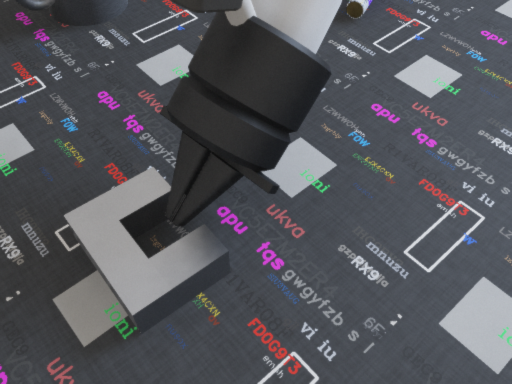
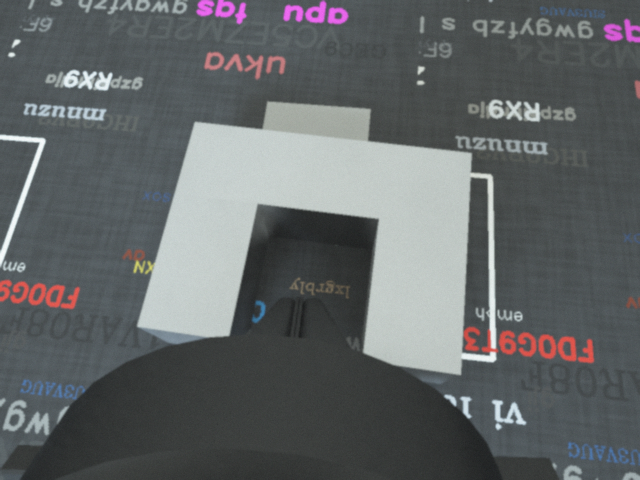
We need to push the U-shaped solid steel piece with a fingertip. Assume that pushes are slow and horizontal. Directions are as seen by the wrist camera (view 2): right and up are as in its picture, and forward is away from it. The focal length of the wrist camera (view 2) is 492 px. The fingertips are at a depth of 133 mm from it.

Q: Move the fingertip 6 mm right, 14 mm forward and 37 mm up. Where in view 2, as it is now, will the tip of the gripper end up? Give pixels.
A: [321, 178]

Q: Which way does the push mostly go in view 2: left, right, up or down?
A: up

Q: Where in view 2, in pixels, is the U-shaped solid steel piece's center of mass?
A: [317, 237]

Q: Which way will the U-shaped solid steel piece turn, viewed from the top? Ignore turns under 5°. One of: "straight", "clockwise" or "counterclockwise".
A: straight

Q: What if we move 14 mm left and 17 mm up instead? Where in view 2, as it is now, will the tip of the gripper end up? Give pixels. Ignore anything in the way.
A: [246, 246]
